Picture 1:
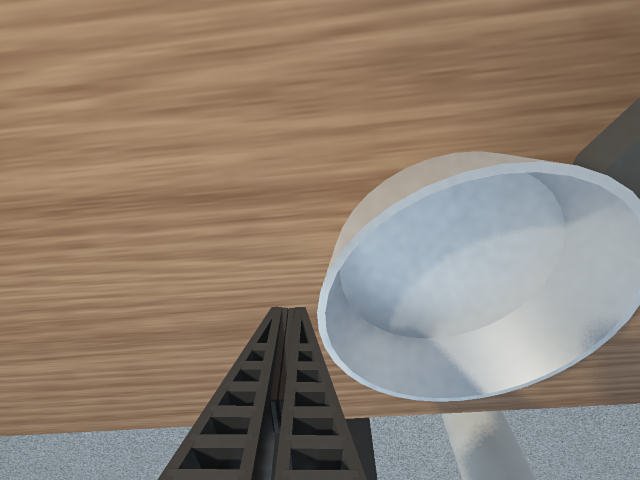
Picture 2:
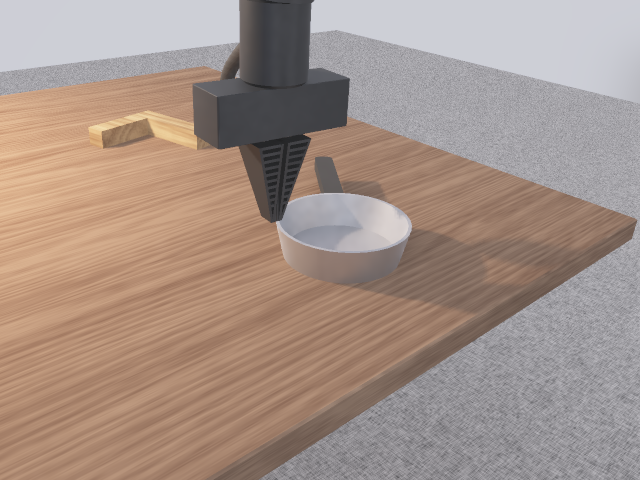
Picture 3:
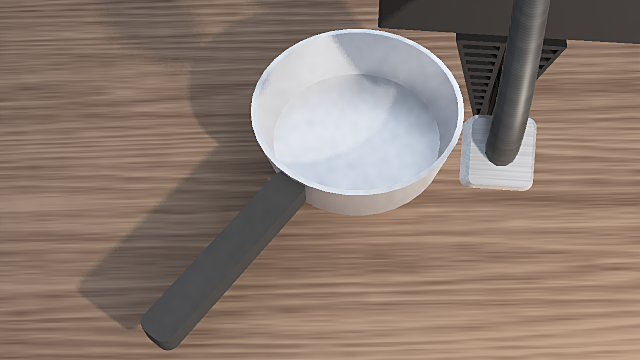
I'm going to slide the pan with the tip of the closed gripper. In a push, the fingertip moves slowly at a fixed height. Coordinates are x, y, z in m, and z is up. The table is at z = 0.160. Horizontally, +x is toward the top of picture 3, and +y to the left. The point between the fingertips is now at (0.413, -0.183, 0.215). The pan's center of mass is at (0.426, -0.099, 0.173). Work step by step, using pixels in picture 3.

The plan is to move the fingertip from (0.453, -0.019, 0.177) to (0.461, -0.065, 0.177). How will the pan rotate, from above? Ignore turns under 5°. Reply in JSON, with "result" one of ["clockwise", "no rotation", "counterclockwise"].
Center of mass: (347, 138)
Path: (230, 106) to (297, 96)
Looking along the push, its line passes 0.040 m left of the center of mass.
Pushing on the left turns it clockwise.
Answer: {"result": "clockwise"}
